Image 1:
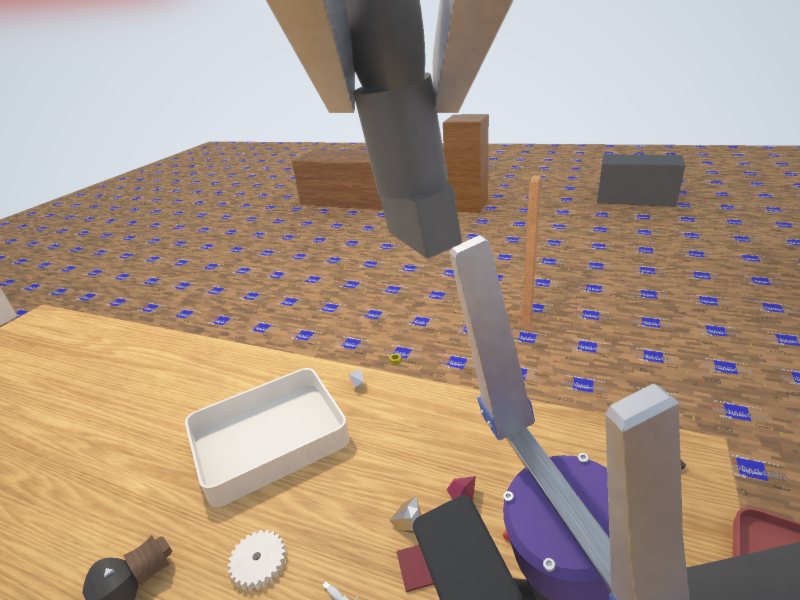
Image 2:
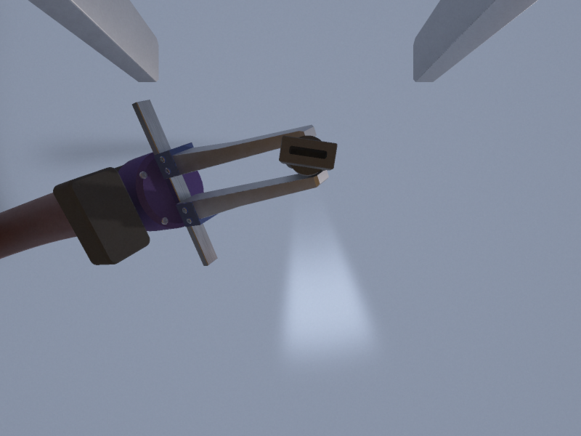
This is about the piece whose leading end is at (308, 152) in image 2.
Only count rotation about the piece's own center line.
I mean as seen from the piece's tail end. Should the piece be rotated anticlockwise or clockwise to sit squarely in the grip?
Clockwise

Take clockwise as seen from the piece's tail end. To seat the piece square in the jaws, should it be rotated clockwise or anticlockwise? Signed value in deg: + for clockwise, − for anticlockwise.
+27

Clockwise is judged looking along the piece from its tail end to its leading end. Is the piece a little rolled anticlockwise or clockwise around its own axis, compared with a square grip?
Anticlockwise

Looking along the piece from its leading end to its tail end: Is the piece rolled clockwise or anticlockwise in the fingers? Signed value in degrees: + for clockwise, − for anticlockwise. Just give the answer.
+27
